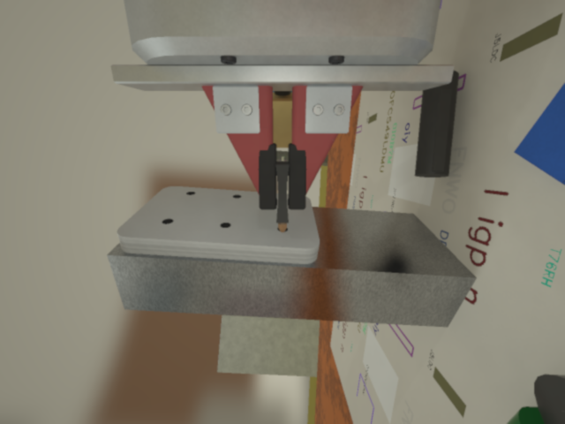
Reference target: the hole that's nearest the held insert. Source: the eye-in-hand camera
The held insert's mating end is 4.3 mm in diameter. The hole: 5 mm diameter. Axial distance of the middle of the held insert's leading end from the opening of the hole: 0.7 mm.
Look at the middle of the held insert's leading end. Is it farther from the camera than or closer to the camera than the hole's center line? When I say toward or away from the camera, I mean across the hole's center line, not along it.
Closer

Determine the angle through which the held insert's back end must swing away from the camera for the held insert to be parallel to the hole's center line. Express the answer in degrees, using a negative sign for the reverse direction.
-9

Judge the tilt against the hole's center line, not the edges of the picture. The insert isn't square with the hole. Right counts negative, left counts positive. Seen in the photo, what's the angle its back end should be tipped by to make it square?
-5°

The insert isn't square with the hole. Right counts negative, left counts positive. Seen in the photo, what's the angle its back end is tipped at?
5°

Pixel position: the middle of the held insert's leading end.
x=282, y=231

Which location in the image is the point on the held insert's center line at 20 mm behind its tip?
x=282, y=190

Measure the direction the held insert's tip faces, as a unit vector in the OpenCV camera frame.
[0.00, 0.95, 0.33]

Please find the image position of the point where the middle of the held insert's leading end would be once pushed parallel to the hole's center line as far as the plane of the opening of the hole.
x=282, y=232

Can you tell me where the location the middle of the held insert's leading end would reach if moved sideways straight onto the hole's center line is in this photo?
x=282, y=227
